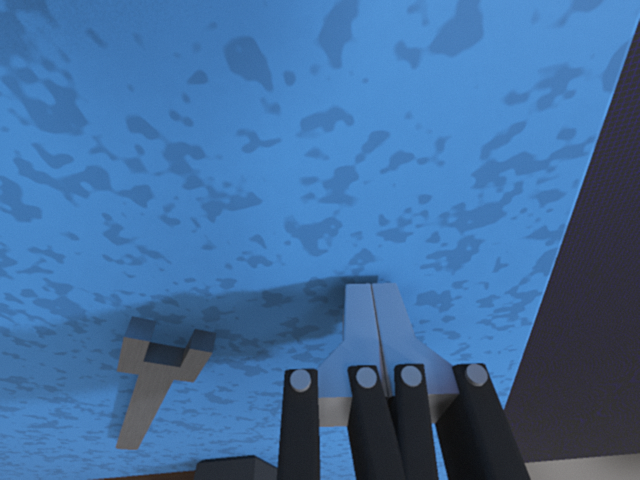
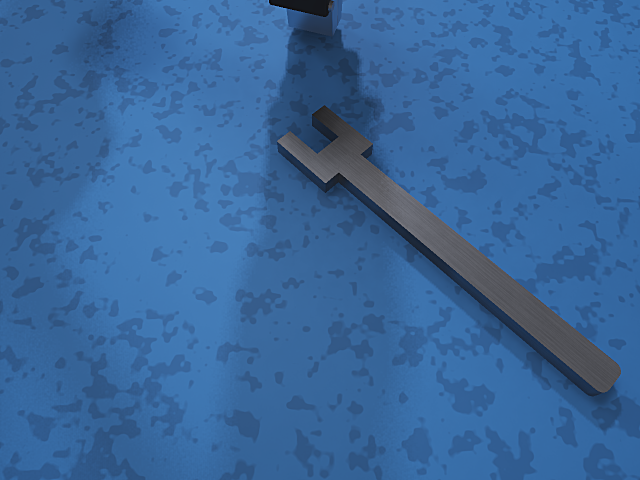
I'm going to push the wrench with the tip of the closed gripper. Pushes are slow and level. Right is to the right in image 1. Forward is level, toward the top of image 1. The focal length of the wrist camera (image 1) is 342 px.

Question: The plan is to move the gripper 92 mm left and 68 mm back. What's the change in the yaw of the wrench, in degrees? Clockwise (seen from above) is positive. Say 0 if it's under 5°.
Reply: -16

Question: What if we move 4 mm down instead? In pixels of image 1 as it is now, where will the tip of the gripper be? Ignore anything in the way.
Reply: (365, 295)

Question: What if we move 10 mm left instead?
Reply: (335, 306)
